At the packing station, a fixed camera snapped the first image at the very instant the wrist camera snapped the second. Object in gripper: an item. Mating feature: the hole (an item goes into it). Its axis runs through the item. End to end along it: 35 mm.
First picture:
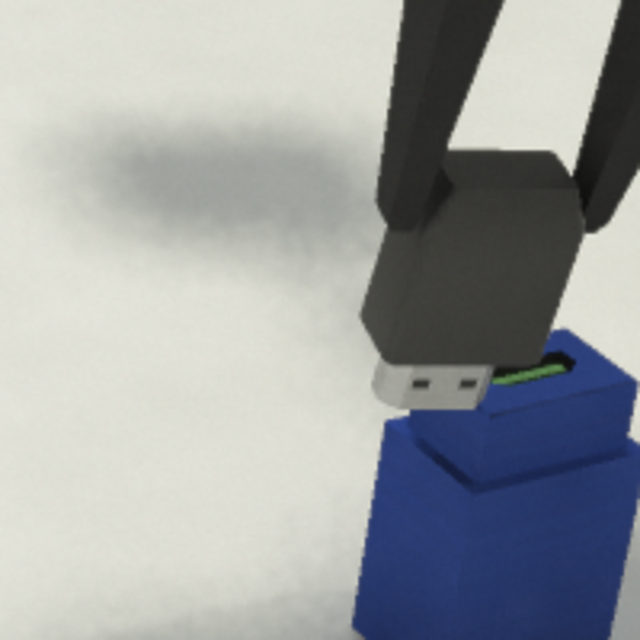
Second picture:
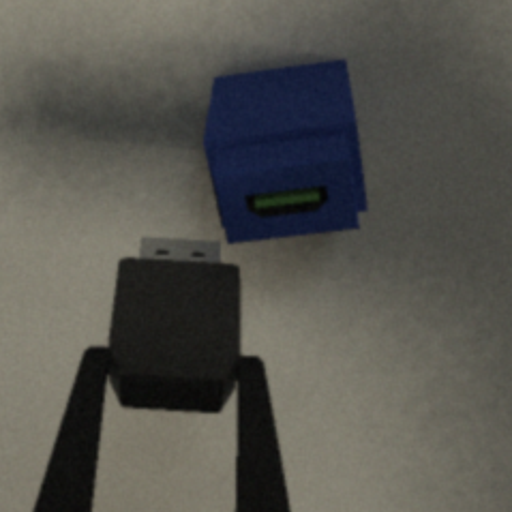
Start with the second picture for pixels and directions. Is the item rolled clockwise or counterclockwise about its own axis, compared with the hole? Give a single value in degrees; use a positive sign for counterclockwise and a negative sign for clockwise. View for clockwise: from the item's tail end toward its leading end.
-14.9

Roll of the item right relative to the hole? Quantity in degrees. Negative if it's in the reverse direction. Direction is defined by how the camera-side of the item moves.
14.9

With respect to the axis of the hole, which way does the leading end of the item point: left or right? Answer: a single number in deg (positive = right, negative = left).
-3.5

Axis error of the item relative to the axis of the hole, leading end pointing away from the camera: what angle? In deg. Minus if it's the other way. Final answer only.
-7.9

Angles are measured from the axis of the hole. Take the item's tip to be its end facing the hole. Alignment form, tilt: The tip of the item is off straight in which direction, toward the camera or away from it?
The tip is off straight by 7.9° toward the camera.

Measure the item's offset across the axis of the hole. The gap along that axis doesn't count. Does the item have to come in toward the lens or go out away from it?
in

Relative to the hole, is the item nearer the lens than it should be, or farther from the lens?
Farther
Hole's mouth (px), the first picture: (528, 369)
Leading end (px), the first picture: (429, 398)
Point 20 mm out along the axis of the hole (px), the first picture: (554, 232)
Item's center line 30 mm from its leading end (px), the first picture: (494, 202)
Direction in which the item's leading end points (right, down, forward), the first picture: [-0.13, 0.84, 0.53]
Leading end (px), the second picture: (180, 247)
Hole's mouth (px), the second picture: (287, 202)
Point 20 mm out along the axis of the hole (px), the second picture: (287, 263)
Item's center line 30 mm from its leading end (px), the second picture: (172, 370)
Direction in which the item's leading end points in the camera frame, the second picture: [0.08, -0.73, 0.68]
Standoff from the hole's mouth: 2.9 mm
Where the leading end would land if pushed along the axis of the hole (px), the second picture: (181, 239)
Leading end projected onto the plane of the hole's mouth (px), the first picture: (425, 418)

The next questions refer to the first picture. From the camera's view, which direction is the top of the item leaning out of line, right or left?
Right
